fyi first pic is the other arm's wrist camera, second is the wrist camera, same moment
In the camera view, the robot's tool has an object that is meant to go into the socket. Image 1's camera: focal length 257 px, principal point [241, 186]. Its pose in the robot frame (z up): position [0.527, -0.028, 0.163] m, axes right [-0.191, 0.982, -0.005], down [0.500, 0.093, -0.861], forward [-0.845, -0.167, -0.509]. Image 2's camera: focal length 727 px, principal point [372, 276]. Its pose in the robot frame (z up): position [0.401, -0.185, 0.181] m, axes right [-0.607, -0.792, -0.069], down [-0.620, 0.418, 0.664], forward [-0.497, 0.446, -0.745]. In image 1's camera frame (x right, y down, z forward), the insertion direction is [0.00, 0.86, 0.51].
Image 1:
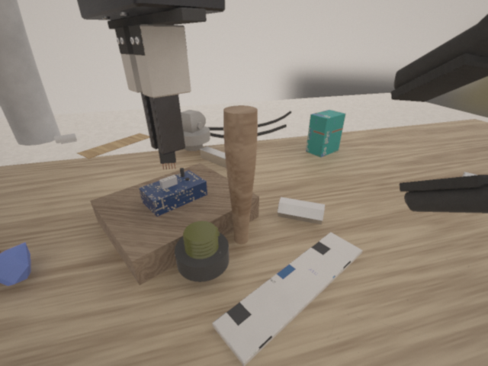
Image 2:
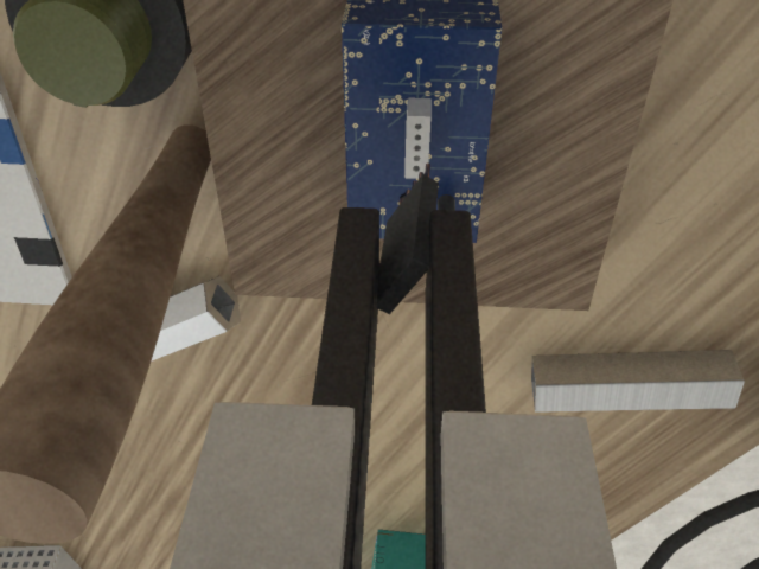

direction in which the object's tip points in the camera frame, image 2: [0.12, -0.66, 0.74]
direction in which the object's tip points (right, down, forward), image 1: [-0.03, 0.84, 0.54]
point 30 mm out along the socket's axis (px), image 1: [162, 147]
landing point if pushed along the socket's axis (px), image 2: [415, 159]
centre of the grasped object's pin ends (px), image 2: [414, 182]
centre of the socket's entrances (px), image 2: [417, 148]
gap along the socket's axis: 9 mm
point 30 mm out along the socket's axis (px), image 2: [413, 237]
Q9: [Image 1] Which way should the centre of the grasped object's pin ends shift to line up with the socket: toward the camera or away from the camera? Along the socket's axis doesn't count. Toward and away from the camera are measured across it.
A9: toward
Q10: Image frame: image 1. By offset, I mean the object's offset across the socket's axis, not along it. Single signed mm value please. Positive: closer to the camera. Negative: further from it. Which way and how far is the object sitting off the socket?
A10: -1
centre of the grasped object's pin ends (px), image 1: [169, 169]
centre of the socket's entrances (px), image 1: [168, 178]
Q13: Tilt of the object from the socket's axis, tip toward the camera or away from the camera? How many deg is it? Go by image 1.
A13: away, 3°
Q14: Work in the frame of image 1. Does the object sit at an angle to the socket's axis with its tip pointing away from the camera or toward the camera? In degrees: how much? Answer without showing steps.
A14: away, 3°
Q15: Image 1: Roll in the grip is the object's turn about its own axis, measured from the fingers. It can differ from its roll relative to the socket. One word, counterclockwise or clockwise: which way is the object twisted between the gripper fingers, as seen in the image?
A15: clockwise
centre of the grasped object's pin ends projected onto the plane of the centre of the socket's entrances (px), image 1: [170, 177]
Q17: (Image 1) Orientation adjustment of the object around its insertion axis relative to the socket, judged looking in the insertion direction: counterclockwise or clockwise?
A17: counterclockwise
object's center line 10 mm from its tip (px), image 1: [168, 159]
